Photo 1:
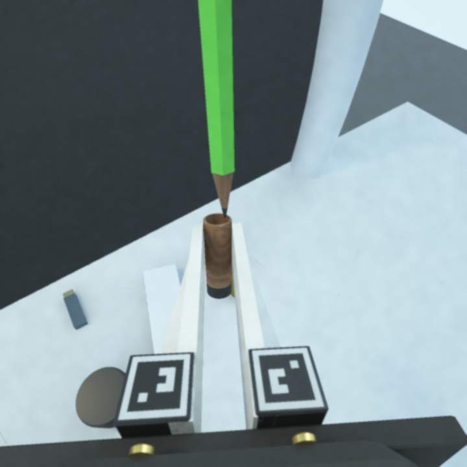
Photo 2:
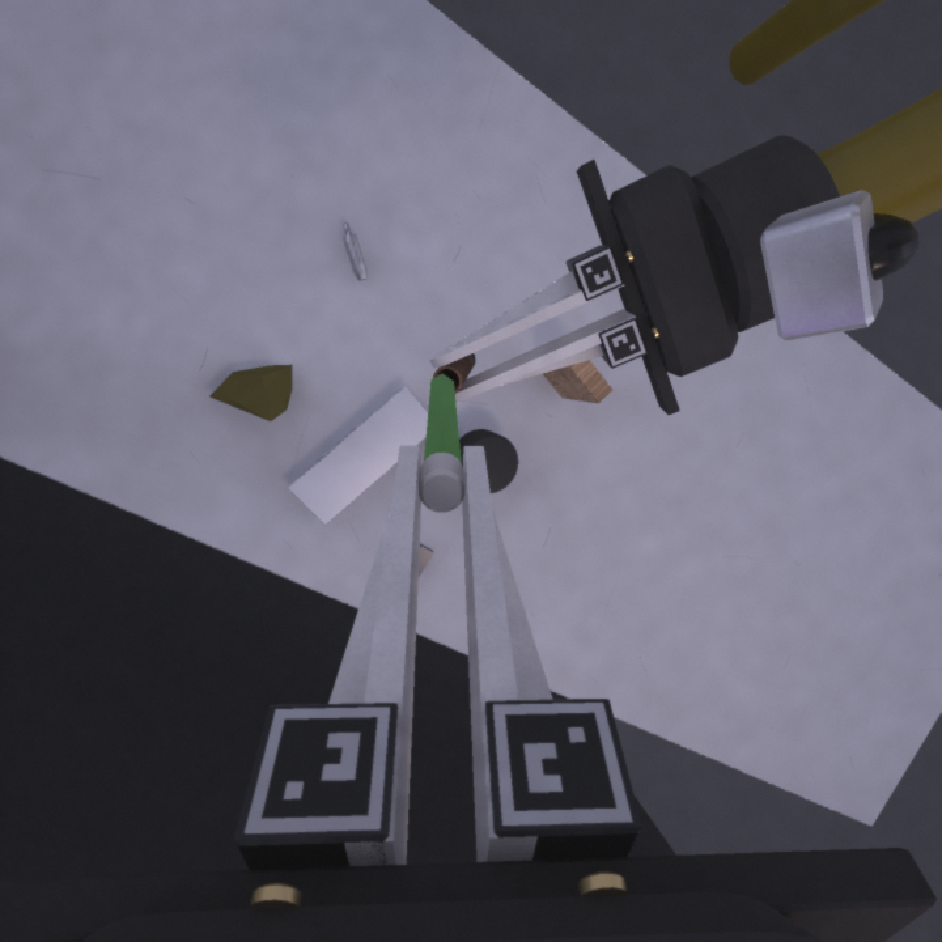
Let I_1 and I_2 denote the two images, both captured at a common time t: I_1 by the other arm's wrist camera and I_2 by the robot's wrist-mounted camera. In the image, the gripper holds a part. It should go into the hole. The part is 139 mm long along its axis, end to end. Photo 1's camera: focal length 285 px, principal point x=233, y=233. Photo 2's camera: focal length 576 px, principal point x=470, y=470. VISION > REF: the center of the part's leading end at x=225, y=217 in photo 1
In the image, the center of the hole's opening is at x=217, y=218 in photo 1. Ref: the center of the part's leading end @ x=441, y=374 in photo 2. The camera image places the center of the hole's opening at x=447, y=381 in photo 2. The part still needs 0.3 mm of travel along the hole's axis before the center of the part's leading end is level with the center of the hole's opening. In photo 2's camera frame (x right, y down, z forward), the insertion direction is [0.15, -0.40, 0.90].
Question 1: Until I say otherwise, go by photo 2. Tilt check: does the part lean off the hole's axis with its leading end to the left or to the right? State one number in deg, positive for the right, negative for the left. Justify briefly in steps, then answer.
Leading end at x=441, y=374
50 mm back along its center line: x=441, y=400
If it were straight, that would be at x=416, y=407
The difference has a component of 25.4 px to the right
At about 2.6 px/mm, that's 25.4 / 2.6 = 9.8 mm
Its rear end leans asin(9.8 / 50) = 11° that way, so its leading end points to the left
Final answer: -11

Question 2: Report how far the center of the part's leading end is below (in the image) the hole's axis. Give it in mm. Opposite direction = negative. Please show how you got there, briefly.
Leading end at x=441, y=374, hole at x=447, y=381
Gap along the axis ≈ 0.3 mm
Pushed straight in, it lands at x=442, y=374
Its miss has a component of 6.4 px toward the top of the picture
Scale that way ≈ 2.14 px/mm
Offset = 6.4 / 2.14 = 3.0 mm
Final answer: -3.0

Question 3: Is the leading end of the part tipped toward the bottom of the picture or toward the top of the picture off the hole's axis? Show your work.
Leading end at x=441, y=374
50 mm back along its center line: x=441, y=400
If it were straight, that would be at x=416, y=407
The difference has a component of 7.1 px toward the top of the picture
At about 2.56 px/mm, that's 7.1 / 2.56 = 2.8 mm
Its rear end leans asin(2.8 / 50) = 3° that way, so its leading end points toward the bottom of the picture
Final answer: down

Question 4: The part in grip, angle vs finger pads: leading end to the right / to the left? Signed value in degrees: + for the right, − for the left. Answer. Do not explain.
0

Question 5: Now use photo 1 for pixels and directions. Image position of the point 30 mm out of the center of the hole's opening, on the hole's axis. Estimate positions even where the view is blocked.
x=215, y=155

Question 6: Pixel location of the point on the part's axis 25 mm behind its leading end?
x=222, y=170

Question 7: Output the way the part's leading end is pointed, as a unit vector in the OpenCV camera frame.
[0.02, 0.75, 0.66]

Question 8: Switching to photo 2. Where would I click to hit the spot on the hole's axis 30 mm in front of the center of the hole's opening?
x=433, y=400

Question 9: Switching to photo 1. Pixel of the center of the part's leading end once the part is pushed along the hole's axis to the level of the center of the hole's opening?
x=225, y=217

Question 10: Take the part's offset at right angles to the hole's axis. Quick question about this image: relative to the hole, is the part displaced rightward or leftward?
It's displaced rightward.

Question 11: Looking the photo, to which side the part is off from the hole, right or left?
Right

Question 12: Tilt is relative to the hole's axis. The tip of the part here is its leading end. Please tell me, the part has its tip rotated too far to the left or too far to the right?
Too far to the right.
